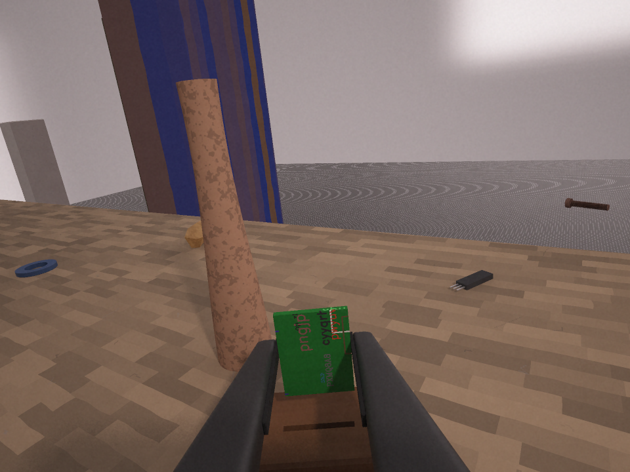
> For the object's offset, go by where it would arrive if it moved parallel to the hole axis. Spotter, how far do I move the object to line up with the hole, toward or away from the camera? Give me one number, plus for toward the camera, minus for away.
+6.2 mm
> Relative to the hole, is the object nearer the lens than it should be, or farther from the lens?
Farther
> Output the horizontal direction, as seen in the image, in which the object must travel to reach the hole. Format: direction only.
left
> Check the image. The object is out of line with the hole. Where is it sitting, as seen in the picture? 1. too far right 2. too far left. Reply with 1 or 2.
1
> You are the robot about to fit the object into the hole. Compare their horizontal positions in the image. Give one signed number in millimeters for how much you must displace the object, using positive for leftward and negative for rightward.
+1.8 mm
